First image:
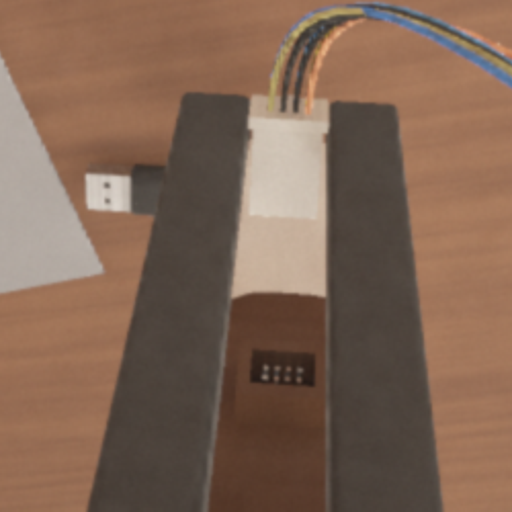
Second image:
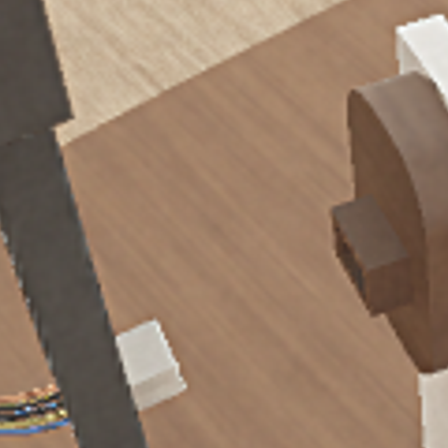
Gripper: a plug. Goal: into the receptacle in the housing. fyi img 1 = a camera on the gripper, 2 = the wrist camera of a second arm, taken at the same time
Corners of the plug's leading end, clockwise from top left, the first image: (251, 191), (316, 196), (316, 220), (248, 215)
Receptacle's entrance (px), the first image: (282, 367)
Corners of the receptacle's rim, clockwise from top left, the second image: (336, 225), (362, 271), (365, 299), (339, 254)
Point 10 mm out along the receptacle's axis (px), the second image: (293, 282)
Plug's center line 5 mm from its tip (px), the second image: (143, 366)
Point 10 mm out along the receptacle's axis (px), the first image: (285, 326)
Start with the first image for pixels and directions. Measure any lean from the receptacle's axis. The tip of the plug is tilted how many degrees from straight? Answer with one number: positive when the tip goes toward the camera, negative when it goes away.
+7°
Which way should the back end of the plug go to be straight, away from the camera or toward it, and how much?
Toward the camera, 7 degrees.
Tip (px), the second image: (171, 353)
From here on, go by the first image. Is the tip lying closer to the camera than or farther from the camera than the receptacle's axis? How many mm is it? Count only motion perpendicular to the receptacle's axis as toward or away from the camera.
4.5 mm farther
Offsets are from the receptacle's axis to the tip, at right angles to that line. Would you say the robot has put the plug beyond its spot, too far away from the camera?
Yes
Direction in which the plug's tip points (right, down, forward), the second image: [0.91, -0.42, 0.07]
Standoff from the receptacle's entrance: 32.4 mm
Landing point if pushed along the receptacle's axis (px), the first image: (275, 345)
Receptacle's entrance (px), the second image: (350, 262)
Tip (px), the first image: (283, 205)
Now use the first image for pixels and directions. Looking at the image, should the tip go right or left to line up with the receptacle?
Right
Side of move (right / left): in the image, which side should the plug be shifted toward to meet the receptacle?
Right
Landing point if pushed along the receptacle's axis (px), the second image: (356, 287)
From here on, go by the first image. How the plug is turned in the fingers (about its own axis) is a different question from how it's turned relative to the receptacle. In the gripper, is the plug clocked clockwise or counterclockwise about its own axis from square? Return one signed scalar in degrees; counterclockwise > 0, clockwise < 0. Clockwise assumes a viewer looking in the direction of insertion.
0
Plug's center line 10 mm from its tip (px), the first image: (286, 153)
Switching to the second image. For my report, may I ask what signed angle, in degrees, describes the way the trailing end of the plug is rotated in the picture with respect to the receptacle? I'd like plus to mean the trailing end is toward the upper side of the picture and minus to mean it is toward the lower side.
-4°
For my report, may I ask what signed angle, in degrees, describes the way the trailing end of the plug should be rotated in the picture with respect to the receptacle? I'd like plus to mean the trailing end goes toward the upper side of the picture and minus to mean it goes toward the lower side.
+4°
